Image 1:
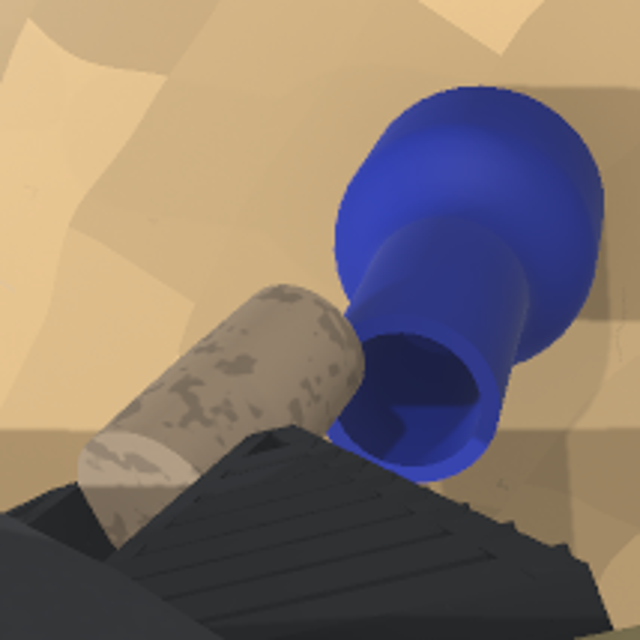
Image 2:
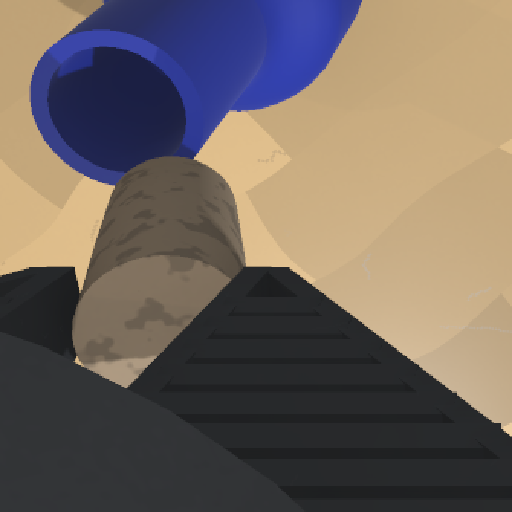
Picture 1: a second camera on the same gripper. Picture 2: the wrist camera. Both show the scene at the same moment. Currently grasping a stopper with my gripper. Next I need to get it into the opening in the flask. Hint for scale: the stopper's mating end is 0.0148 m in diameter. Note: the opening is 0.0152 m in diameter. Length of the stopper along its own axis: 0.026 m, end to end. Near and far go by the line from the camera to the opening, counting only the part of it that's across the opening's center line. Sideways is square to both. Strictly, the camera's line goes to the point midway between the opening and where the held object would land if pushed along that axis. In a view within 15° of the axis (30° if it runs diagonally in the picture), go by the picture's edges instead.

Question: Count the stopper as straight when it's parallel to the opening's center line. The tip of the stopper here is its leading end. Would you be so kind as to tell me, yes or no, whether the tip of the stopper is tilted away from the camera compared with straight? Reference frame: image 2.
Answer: Yes
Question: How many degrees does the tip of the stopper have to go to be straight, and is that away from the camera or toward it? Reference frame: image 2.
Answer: 13°, toward the camera
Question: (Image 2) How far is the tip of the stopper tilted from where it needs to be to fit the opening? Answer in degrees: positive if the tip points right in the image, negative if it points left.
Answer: -11°
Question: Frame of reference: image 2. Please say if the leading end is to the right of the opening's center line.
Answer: Yes
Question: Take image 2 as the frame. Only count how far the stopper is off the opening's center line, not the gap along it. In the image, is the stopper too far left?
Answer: No
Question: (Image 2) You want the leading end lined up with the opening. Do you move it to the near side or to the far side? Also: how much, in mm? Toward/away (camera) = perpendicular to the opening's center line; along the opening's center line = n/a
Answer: 3.5 mm to the near side
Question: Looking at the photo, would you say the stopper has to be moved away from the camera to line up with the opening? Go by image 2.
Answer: No
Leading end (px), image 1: (301, 346)
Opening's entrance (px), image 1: (405, 401)
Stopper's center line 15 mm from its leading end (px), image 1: (221, 434)
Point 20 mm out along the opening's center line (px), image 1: (366, 508)
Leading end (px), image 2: (173, 212)
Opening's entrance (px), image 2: (117, 111)
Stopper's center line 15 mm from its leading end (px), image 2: (168, 274)
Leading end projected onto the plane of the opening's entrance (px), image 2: (186, 194)
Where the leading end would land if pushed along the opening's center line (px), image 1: (313, 326)
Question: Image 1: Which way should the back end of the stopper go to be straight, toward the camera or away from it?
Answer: Toward the camera, by 13°.
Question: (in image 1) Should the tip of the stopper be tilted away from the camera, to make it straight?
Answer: Yes
